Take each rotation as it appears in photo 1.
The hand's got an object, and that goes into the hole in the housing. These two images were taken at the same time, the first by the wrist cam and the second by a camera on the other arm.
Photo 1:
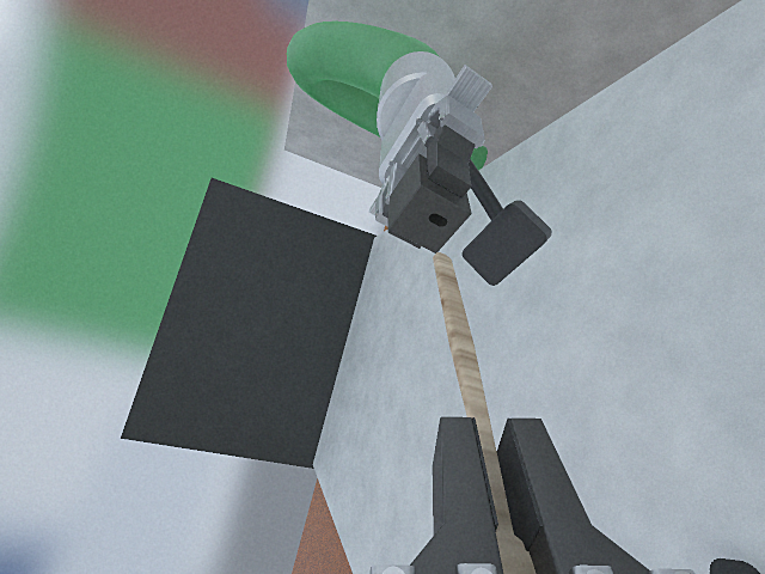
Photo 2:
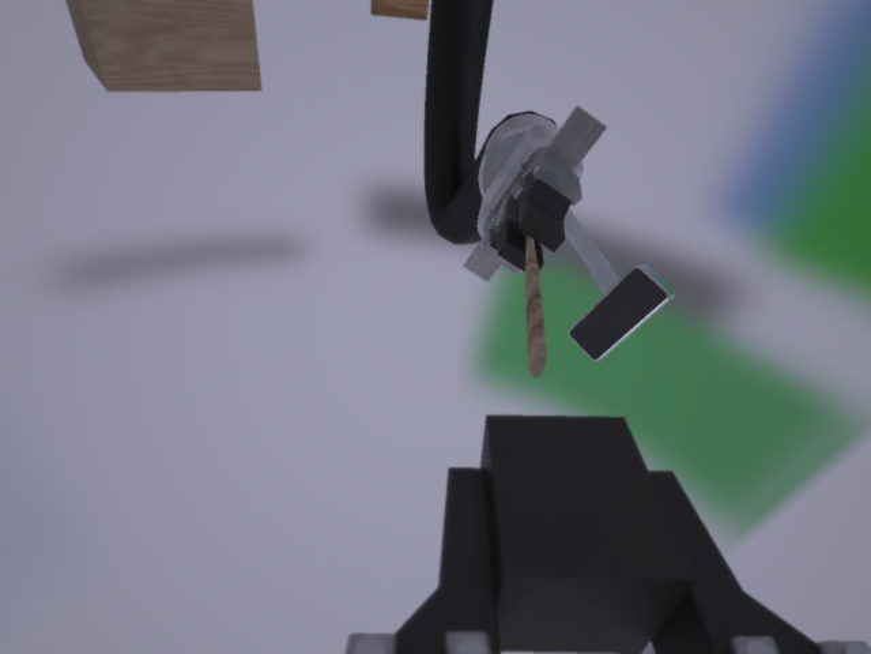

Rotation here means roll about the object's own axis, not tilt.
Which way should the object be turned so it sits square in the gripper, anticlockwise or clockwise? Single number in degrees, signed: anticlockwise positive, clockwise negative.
21

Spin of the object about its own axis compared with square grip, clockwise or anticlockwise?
clockwise
